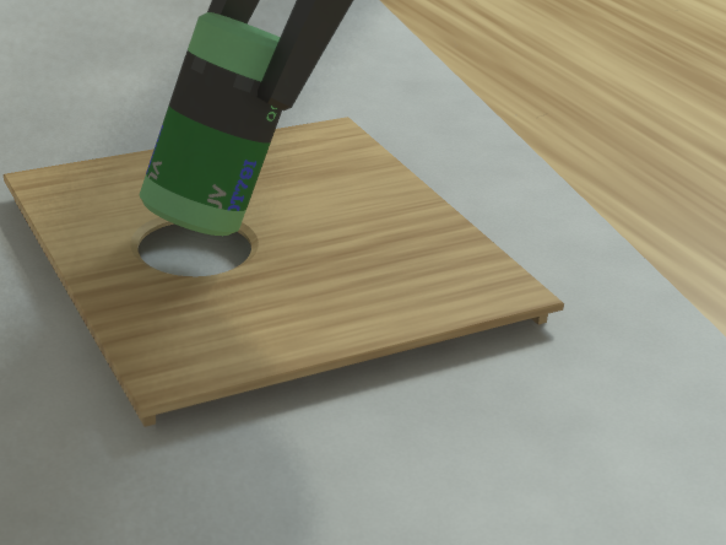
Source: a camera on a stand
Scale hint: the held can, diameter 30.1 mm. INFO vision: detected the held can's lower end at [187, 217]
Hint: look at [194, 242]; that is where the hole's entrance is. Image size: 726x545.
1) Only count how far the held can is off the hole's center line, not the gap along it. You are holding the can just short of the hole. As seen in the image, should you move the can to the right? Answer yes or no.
Yes
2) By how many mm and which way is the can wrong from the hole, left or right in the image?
2.0 mm left
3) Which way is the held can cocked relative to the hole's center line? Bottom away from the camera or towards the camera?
Towards
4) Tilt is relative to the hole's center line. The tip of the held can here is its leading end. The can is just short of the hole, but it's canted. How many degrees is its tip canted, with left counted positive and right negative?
+19°
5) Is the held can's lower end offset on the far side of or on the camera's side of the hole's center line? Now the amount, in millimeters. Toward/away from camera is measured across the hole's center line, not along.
1.7 mm to the camera's side
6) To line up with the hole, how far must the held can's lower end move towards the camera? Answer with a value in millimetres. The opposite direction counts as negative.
-1.7
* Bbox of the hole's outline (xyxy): [137, 214, 251, 272]
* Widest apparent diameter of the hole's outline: 114 px
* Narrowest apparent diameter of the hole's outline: 58 px
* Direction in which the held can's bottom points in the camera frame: [-0.35, 0.90, 0.27]
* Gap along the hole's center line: 9.3 mm
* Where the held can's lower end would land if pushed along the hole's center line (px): [187, 245]
